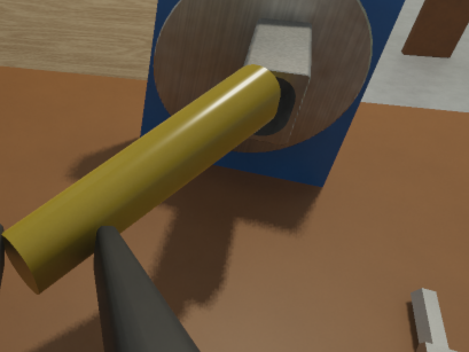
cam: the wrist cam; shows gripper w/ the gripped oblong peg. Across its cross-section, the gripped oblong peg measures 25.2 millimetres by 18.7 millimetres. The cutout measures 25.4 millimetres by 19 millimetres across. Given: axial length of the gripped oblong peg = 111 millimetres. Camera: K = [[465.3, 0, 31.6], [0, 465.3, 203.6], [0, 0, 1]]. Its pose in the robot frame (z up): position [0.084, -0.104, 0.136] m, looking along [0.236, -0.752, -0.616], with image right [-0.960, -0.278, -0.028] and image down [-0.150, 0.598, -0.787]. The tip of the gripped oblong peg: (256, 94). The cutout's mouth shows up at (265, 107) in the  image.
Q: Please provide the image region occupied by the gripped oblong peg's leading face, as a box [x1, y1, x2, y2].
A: [234, 64, 280, 123]
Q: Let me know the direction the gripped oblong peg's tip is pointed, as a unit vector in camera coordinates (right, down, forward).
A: [0.80, -0.54, 0.26]
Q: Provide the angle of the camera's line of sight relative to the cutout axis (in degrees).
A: 24
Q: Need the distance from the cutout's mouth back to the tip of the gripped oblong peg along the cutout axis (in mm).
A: 7.2
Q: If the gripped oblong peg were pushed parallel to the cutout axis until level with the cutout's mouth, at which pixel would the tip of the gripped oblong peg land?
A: (257, 87)
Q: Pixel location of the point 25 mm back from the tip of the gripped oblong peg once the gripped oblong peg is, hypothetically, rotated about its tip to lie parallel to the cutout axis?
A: (249, 124)
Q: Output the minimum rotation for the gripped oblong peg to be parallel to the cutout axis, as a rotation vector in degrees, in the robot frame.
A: [15, -2, 30]
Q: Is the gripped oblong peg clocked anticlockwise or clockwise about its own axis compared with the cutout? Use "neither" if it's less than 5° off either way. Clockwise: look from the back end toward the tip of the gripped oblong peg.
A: neither
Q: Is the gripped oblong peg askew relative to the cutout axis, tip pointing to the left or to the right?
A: right
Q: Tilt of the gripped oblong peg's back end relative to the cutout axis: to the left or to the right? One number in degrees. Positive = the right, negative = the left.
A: -31
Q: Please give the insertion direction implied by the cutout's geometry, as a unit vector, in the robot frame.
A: [-0.16, -0.99, 0.00]
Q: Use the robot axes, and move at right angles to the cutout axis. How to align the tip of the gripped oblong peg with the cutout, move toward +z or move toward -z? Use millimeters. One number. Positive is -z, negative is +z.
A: 7.6
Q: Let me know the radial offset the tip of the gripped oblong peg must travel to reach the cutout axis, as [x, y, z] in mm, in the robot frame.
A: [-4.7, 0.8, -7.6]
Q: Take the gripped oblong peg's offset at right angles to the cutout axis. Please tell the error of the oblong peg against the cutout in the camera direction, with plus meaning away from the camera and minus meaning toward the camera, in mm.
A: -7.9 mm
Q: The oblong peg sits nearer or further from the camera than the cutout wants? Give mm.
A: Nearer, 7.9 mm.
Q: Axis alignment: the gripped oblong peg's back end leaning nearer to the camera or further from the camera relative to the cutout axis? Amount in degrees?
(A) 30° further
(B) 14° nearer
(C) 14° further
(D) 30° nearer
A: C
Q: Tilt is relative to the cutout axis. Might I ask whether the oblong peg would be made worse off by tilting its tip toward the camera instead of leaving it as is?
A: Yes
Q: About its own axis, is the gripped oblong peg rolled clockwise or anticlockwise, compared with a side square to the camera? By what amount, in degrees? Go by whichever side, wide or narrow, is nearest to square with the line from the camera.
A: 35° anticlockwise
